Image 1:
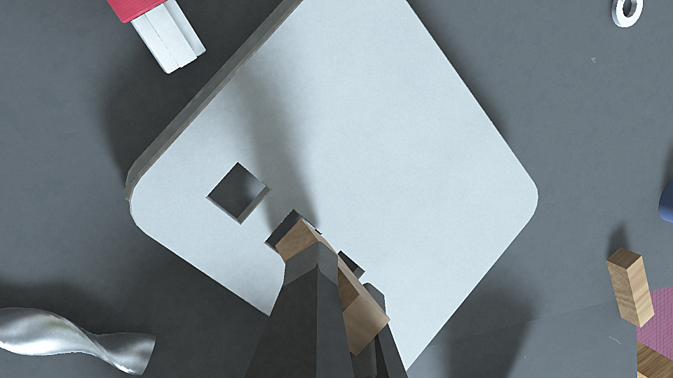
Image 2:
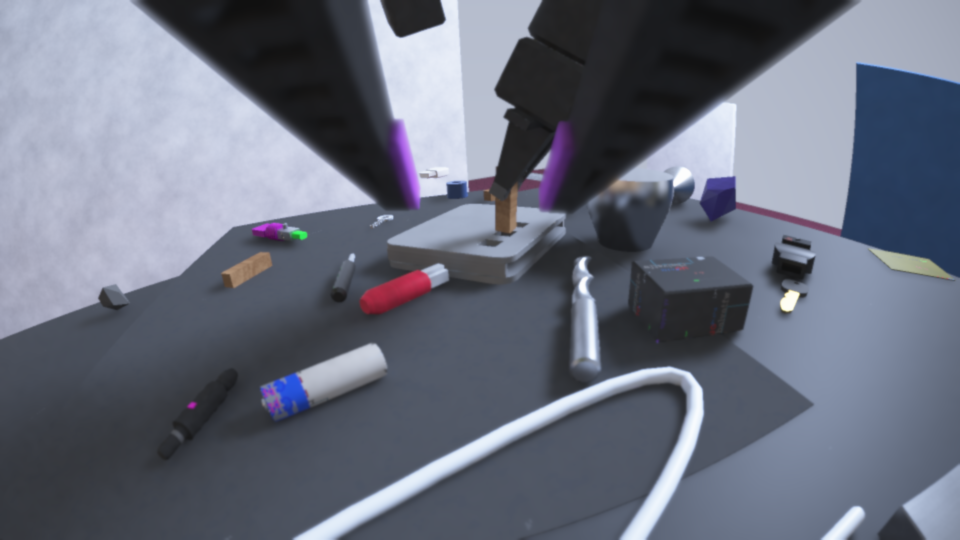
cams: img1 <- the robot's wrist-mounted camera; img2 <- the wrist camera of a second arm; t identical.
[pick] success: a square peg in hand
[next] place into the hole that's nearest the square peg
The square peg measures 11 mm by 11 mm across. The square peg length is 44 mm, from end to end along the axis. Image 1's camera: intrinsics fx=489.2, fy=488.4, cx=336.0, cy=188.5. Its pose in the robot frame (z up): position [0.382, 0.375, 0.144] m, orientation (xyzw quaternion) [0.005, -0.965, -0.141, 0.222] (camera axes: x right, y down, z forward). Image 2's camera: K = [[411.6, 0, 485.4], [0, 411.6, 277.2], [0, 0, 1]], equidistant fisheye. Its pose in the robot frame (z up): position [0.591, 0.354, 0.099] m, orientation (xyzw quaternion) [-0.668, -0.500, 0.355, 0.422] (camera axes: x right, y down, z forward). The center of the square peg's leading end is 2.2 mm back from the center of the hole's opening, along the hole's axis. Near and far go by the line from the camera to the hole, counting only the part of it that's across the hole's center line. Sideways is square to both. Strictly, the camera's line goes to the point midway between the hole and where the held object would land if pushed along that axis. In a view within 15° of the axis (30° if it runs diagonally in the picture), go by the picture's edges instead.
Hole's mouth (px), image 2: (505, 233)
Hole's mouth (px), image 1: (293, 237)
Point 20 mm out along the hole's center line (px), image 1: (320, 265)
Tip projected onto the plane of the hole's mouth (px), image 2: (505, 232)
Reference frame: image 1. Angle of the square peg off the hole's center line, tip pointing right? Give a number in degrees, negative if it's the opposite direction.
5
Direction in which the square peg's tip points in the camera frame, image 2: [0.00, 0.89, 0.46]
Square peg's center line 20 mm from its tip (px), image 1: (322, 274)
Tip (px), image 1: (300, 242)
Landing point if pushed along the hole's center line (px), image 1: (298, 240)
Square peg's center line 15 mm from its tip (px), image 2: (506, 208)
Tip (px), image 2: (505, 229)
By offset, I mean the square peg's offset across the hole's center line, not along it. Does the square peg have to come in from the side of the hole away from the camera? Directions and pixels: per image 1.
Yes
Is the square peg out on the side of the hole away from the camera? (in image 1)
Yes
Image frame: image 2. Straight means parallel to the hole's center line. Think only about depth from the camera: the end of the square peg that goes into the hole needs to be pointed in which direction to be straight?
Toward the camera
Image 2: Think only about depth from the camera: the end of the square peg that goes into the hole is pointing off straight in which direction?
Away from the camera
